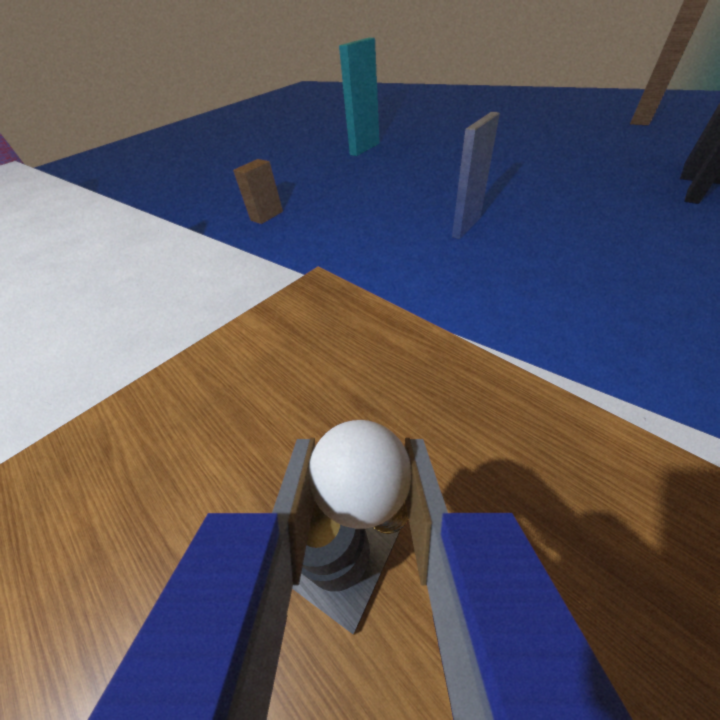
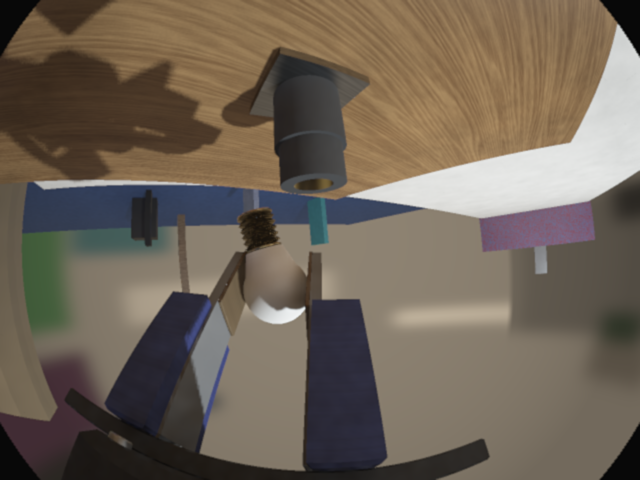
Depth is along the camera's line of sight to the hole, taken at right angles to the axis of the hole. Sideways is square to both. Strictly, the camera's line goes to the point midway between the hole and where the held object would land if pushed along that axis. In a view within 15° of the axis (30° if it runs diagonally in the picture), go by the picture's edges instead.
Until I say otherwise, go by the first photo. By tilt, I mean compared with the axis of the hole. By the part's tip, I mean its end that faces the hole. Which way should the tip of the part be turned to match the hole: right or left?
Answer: Left
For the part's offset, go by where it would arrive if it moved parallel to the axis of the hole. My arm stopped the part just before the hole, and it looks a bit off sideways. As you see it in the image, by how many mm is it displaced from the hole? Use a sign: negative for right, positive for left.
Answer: -26.4 mm
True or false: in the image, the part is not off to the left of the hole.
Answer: True
